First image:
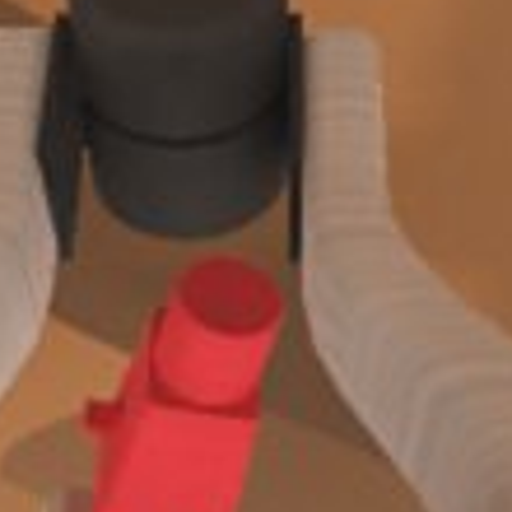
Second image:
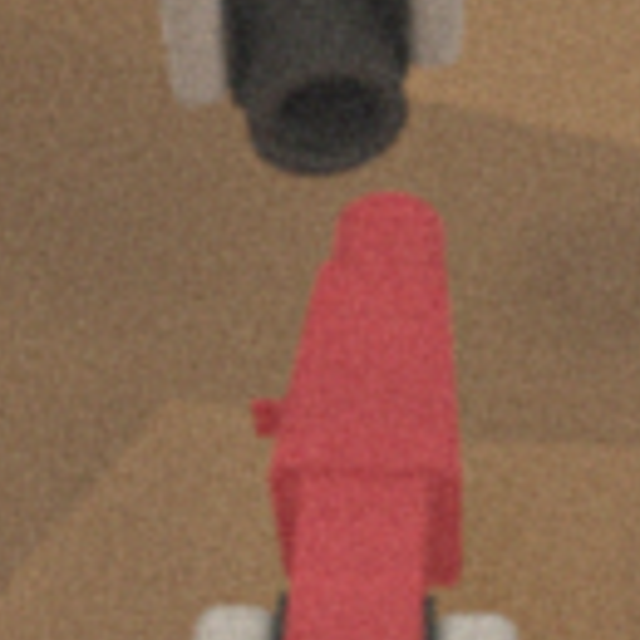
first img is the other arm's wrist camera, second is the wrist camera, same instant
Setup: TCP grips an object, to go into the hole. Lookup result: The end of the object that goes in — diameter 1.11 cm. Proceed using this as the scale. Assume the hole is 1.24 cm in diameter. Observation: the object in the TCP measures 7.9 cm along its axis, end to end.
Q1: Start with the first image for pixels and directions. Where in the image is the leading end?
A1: (230, 295)

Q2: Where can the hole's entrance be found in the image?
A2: (189, 168)

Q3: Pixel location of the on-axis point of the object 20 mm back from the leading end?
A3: (189, 410)

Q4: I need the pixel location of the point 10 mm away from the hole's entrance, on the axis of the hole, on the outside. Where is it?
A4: (194, 237)

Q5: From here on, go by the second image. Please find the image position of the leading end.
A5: (390, 230)

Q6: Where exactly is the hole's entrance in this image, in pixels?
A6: (329, 122)

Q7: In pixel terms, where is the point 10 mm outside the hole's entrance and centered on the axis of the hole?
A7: (345, 188)

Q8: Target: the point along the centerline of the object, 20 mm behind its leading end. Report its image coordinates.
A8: (378, 384)

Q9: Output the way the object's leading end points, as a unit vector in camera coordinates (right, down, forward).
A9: [0.01, -0.79, 0.61]

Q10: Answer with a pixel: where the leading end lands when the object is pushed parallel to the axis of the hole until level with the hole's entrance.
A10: (358, 109)

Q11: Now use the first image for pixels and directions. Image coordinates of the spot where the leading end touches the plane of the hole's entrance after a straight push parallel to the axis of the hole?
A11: (224, 178)

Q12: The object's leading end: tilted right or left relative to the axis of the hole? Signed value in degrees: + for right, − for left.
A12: 15

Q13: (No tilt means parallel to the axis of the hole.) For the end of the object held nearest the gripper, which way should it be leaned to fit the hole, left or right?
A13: right

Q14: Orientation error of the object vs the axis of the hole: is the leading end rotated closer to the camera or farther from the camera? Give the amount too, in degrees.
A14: 4° farther

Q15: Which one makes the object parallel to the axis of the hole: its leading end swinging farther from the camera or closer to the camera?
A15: closer

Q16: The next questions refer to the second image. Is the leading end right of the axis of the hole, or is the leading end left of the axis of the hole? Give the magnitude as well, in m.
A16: 0.003 m right

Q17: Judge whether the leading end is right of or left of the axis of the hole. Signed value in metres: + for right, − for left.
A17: 0.003
